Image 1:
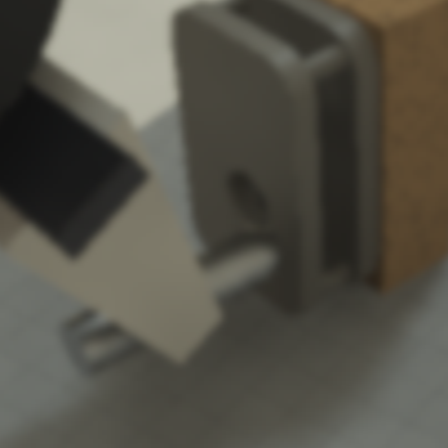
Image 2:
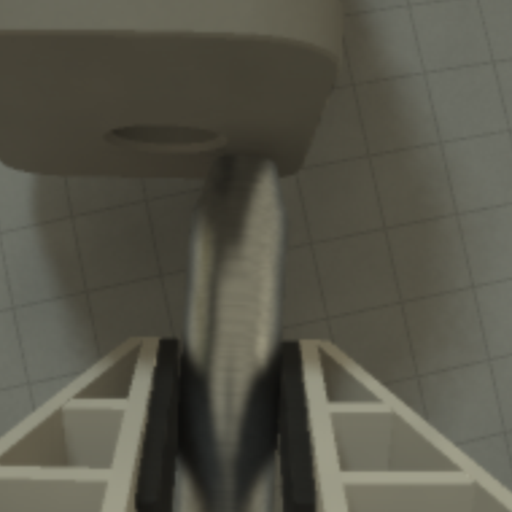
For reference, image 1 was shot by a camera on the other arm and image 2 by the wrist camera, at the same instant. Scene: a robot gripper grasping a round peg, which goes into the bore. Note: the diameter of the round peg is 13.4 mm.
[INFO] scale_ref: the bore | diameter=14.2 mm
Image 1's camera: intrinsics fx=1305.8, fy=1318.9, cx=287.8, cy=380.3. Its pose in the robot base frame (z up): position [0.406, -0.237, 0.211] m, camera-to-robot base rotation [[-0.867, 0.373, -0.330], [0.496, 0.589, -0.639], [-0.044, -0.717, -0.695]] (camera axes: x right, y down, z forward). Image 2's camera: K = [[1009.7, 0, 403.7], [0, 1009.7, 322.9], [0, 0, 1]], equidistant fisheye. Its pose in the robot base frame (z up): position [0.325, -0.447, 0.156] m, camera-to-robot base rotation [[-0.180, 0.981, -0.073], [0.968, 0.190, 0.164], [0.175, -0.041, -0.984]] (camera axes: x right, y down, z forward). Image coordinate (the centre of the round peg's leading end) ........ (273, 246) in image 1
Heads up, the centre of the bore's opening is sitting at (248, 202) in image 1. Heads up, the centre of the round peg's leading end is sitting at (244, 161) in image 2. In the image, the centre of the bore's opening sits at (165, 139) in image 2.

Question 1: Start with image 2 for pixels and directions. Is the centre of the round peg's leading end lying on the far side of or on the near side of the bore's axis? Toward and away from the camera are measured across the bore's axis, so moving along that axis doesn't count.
far side

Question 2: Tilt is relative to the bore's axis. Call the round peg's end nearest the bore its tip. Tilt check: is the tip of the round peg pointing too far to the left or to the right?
right

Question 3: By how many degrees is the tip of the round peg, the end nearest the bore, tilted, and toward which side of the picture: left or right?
2.3° to the right
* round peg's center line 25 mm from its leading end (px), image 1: (184, 293)
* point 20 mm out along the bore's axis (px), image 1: (179, 238)
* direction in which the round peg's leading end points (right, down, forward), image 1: [0.79, -0.46, 0.40]
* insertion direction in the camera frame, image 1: [0.77, -0.47, 0.43]
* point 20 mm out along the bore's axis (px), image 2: (159, 295)
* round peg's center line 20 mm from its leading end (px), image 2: (234, 310)
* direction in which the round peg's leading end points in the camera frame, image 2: [0.05, -1.00, 0.04]
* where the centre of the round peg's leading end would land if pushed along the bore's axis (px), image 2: (244, 152)
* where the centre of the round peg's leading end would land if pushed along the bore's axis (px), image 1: (277, 244)
